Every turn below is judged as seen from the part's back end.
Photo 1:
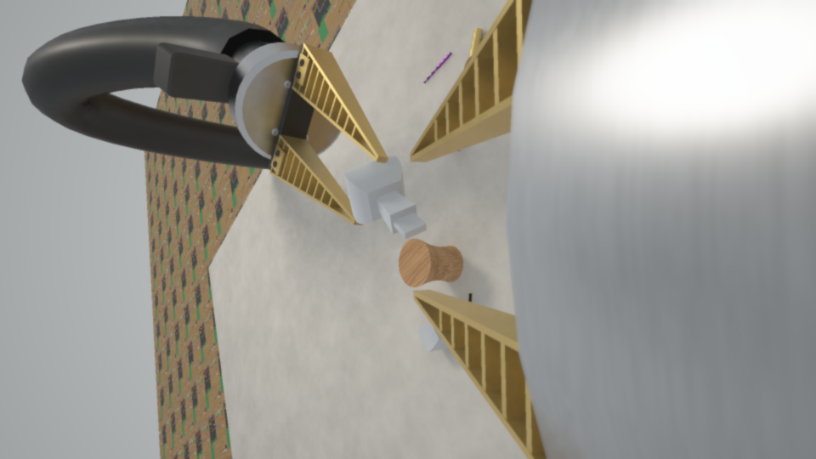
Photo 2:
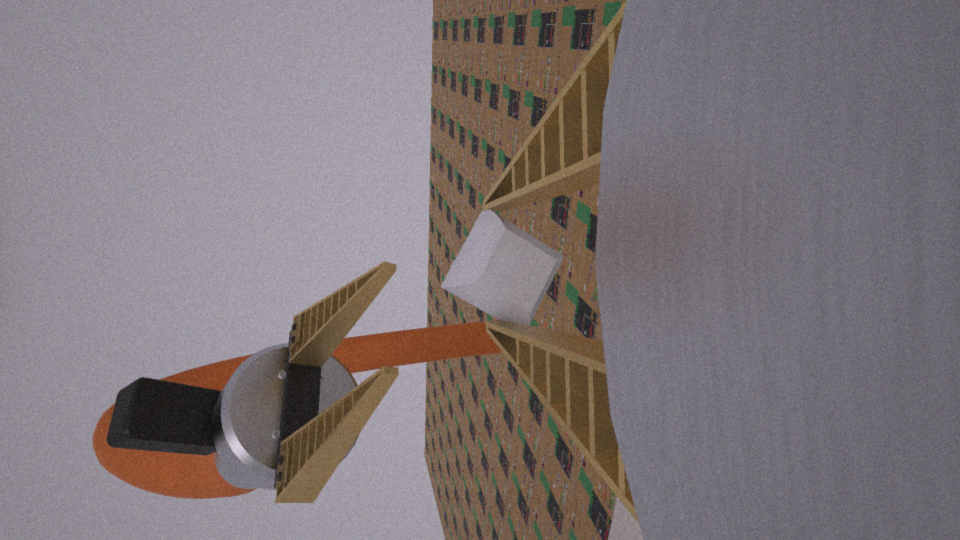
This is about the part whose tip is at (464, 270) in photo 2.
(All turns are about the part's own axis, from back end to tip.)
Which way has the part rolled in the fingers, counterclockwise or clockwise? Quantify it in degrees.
Clockwise, 31°

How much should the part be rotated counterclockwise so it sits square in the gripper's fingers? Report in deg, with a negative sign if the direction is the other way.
31
